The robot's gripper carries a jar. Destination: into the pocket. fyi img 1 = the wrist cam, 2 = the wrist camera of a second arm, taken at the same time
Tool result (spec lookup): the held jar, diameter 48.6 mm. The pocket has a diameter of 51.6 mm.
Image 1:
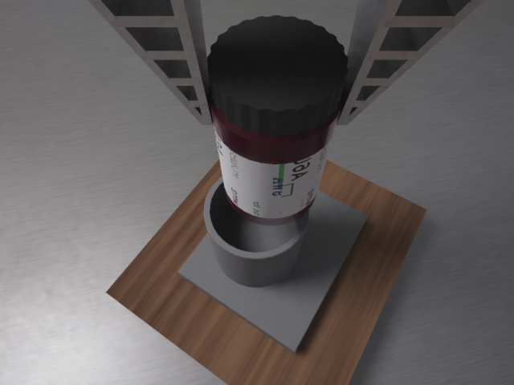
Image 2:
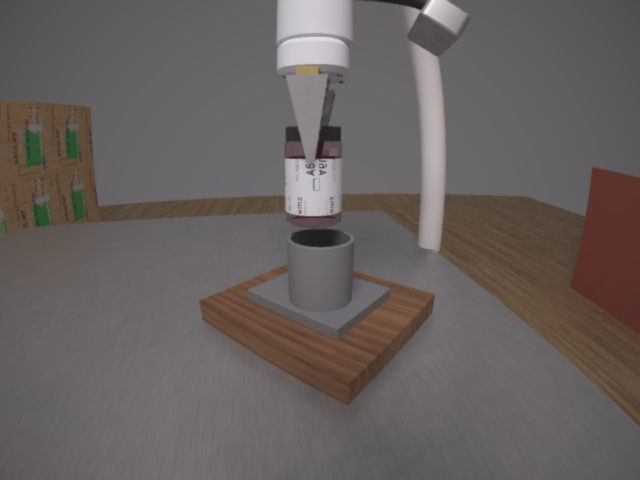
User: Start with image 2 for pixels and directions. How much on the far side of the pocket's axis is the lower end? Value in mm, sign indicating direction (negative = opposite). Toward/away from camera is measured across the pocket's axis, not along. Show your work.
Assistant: Image 2: lower end at (313, 220), pocket at (320, 237)
Image 1: lower end at (270, 185), pocket at (256, 207)
Let g be the gap along the axis, d the offset away from image 2's camera, and s the offset to the right in image 2
s ≈ -6.0 mm
In image 2 it looks 14.7 mm out along the axis: 0.95 g + 0.3 d = 14.7
In image 1 it looks 7.7 mm across the axis (right is positive): 0.99 d + 0.1 s = 7.7
Solving: g = 12.8 mm, d = 8.4 mm
Answer: 8.4
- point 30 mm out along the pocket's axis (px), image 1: (256, 179)
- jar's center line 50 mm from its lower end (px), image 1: (274, 122)
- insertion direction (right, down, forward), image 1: [0.00, 0.50, 0.87]
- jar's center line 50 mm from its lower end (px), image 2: (313, 163)
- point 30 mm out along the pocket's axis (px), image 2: (320, 203)
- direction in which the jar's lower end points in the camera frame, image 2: [0.00, 0.95, 0.31]
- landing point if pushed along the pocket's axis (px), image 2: (313, 234)
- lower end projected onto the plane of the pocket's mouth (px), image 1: (270, 197)
